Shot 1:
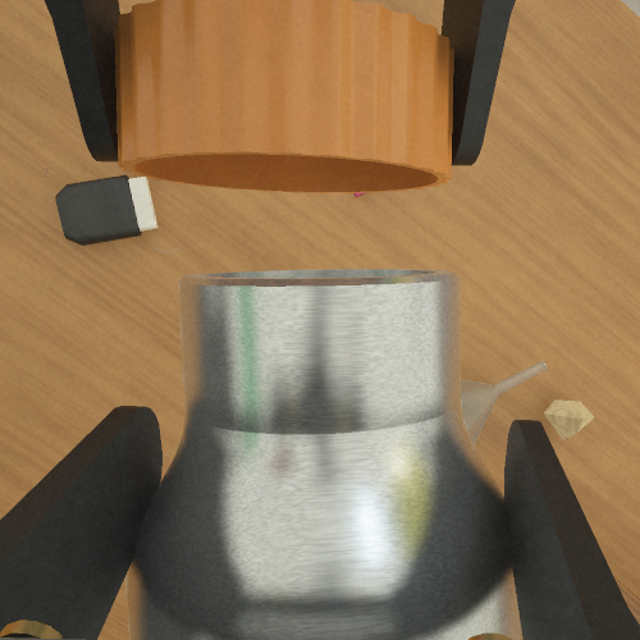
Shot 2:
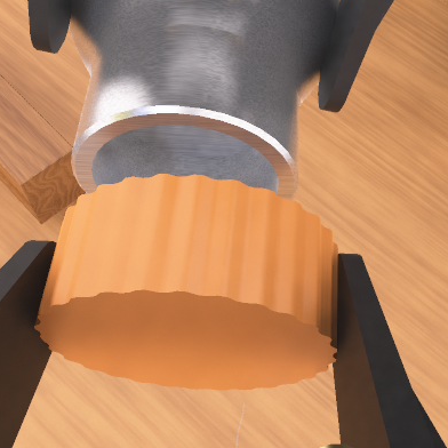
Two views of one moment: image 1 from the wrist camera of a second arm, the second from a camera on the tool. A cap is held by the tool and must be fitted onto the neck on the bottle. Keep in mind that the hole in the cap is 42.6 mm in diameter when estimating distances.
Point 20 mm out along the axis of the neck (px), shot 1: (318,135)
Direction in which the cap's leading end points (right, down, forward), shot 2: [0.05, -0.84, 0.54]
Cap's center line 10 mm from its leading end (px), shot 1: (291,105)
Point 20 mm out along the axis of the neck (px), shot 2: (174,282)

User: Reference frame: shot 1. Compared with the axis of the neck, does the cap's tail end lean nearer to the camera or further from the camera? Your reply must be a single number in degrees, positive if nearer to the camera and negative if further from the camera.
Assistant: -1.2
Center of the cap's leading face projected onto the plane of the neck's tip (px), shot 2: (209,181)

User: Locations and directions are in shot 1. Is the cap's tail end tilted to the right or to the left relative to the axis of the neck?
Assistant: Right

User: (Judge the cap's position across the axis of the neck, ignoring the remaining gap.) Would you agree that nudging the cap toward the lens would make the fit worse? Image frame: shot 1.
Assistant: Yes

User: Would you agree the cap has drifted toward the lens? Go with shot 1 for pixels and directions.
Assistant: Yes
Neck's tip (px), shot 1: (322,273)
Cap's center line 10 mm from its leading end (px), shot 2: (195,303)
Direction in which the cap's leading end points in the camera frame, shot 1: [-0.02, 0.99, 0.11]
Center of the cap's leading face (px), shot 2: (202,248)
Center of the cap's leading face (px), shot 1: (291,176)
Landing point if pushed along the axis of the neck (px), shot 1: (294,273)
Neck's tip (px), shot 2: (186,183)

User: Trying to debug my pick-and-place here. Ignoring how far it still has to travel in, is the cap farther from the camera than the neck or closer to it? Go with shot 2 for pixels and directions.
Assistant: Closer

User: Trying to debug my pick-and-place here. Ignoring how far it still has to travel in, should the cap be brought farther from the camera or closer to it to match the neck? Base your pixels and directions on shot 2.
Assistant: Farther

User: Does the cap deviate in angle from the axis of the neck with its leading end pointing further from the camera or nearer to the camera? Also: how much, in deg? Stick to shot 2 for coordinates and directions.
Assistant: Nearer, 1.4°

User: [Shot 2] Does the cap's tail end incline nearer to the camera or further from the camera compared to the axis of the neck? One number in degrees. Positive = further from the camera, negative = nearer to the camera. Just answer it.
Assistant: 1.4
